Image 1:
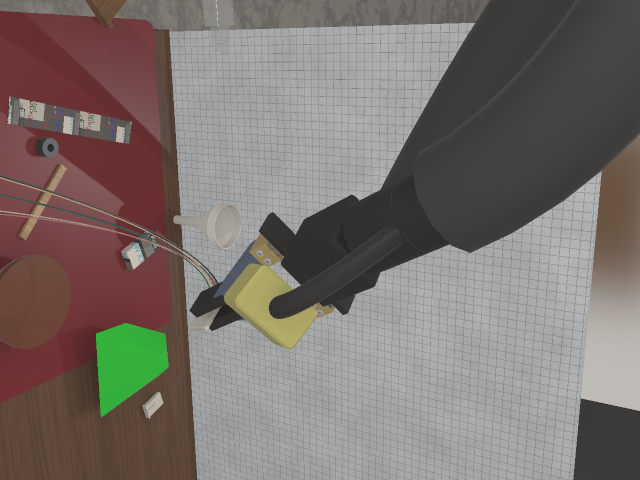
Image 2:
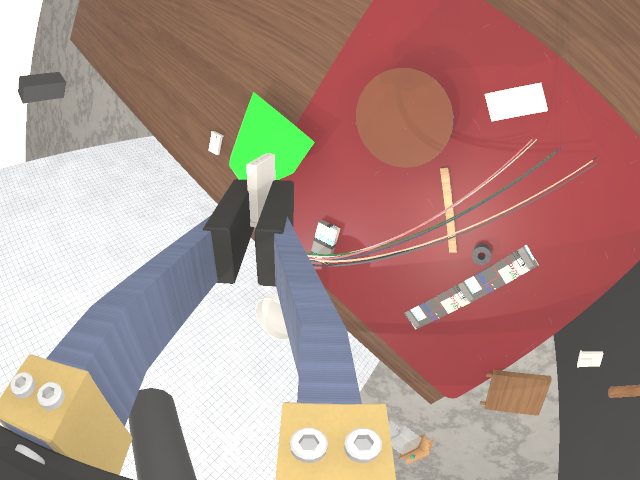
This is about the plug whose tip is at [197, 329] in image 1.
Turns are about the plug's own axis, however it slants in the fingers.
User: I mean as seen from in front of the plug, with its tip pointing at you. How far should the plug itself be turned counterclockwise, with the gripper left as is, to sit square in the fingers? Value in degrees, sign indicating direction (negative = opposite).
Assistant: 19
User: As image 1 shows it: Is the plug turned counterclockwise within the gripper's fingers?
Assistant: No
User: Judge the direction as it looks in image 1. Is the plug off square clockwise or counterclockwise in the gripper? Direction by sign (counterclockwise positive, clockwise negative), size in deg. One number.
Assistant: -19
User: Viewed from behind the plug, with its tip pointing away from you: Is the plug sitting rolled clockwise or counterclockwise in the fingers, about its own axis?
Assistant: Counterclockwise
